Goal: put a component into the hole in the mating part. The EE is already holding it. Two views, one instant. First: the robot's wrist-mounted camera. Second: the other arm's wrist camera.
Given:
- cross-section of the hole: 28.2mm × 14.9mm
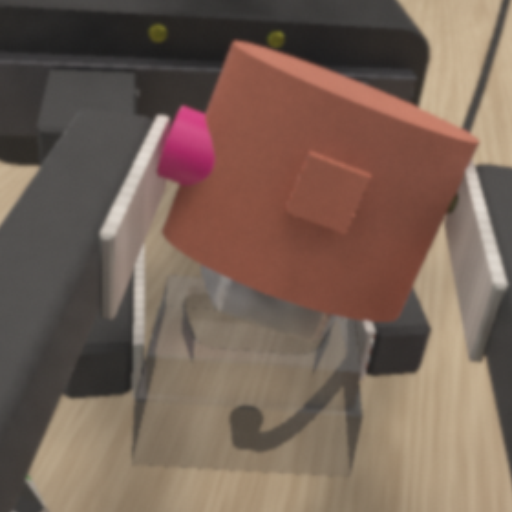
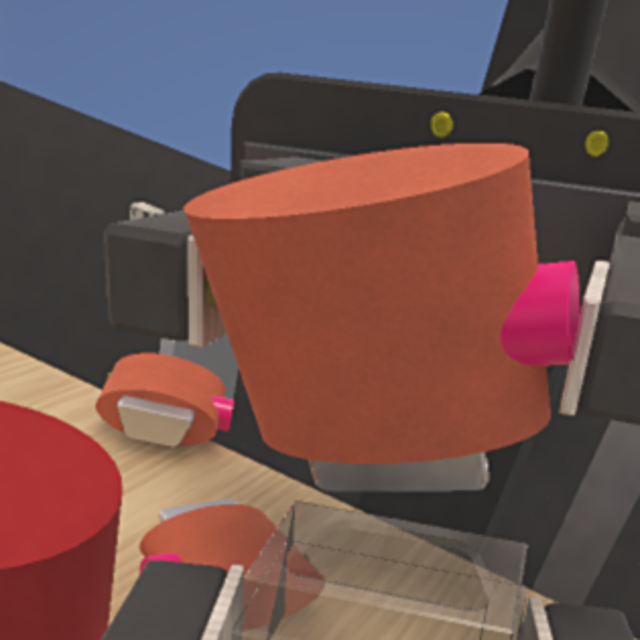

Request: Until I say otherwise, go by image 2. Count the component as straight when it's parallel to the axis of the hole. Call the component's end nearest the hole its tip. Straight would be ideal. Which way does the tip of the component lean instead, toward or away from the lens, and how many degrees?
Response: Away from the lens, 8.0°
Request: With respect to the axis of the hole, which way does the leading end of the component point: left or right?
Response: right
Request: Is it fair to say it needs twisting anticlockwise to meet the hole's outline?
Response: Yes
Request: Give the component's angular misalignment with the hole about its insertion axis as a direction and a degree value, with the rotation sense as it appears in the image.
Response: clockwise 3.2 deg
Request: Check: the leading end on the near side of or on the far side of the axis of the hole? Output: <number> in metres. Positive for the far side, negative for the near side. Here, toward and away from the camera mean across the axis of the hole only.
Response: 0.0096
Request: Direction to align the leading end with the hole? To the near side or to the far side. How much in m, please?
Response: 0.0096 m to the near side
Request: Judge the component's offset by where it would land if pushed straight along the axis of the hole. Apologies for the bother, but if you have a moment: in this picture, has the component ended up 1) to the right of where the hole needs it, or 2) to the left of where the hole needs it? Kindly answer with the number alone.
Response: 1
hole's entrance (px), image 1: [259, 319]
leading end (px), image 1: [267, 310]
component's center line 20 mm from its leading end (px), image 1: [312, 203]
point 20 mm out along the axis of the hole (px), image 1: [271, 225]
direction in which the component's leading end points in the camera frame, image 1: [-0.38, 0.90, 0.20]
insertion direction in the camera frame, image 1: [-0.15, 0.90, 0.41]
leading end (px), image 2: [408, 467]
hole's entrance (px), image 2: [393, 558]
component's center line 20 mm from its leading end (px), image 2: [380, 338]
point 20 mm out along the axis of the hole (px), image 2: [408, 426]
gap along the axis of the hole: 0.0096 m
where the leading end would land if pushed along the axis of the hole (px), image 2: [402, 524]
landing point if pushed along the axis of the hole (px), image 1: [261, 356]
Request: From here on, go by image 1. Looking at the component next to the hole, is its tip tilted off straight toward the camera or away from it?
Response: Its tip is tilted off toward the camera.
